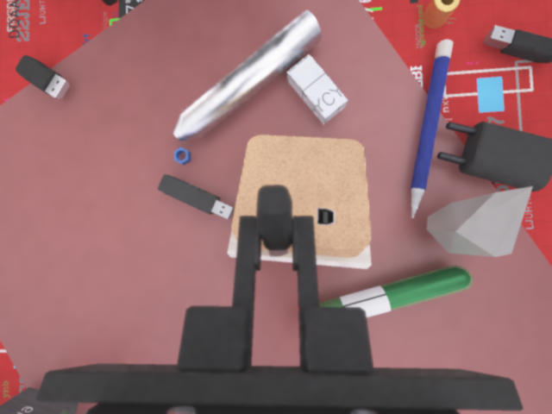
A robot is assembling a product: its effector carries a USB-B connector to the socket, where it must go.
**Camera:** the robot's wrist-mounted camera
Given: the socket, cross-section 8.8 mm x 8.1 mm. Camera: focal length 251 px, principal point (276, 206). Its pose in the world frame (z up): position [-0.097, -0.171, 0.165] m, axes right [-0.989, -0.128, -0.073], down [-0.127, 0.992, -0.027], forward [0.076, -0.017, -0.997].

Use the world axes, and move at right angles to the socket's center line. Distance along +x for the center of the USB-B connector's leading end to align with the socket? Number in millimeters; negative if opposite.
-19.9
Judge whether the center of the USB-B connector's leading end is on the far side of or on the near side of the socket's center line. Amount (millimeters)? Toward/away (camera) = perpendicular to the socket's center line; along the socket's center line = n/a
26.1 mm to the near side
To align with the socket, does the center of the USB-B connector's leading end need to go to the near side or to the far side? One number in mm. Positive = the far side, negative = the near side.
26.1
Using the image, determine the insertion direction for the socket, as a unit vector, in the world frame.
[-0.02, 0.44, -0.90]
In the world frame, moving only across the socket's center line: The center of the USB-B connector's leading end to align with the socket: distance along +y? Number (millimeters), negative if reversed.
-22.5
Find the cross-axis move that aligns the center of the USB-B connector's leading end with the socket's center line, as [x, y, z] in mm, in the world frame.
[-19.9, -22.5, -10.4]
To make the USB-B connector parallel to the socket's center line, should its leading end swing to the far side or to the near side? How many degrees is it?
0°
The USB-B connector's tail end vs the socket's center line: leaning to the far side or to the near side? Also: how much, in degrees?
0°
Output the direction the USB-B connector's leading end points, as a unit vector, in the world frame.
[-0.04, 0.44, -0.90]
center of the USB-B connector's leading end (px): (278, 247)
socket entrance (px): (325, 216)
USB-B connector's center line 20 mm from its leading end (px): (276, 227)
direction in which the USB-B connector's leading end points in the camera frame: [0.05, 0.46, 0.89]
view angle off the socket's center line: 27°
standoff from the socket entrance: 17.6 mm
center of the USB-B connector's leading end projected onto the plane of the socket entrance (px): (279, 258)
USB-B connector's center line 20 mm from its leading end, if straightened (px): (277, 228)
